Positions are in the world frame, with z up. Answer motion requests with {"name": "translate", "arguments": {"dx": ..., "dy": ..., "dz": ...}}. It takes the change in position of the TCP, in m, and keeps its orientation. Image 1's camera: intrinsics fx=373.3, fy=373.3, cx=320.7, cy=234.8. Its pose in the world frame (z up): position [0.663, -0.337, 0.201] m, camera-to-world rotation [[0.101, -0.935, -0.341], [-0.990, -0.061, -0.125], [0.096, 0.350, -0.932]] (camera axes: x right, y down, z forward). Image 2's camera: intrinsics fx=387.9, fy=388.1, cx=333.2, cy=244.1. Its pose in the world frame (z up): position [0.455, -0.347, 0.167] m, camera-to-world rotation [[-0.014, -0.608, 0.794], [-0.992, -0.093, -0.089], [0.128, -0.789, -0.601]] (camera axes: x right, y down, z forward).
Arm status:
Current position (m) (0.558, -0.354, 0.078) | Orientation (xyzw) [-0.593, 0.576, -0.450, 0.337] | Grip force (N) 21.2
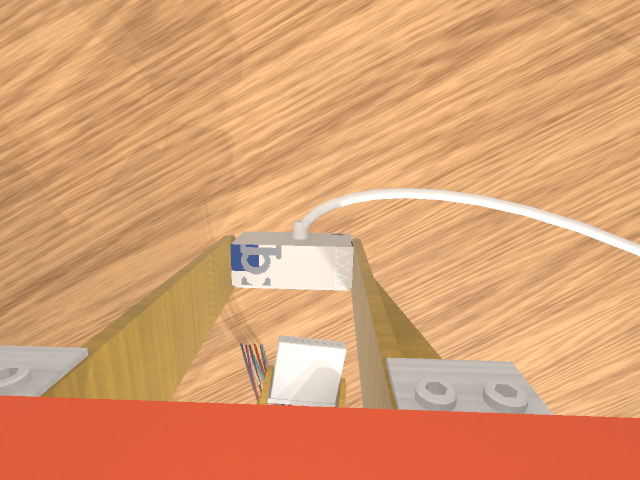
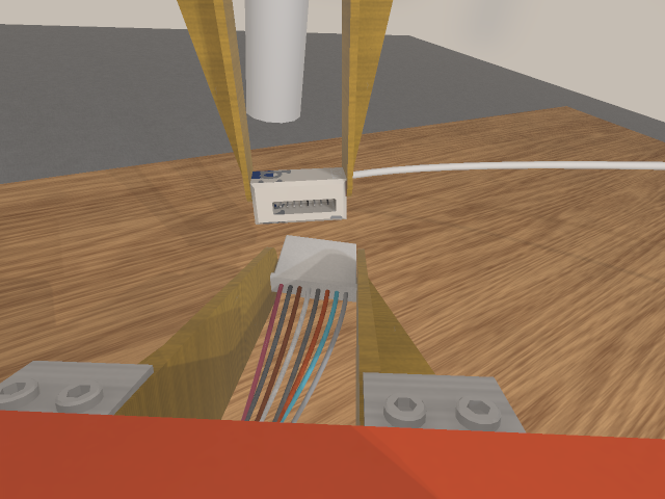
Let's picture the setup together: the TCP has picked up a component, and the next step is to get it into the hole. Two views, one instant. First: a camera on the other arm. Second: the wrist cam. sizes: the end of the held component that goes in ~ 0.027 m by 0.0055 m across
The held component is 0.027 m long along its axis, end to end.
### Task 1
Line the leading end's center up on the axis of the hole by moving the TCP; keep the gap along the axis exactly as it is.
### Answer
{"name": "translate", "arguments": {"dx": 0.000, "dy": 0.005, "dz": 0.003}}
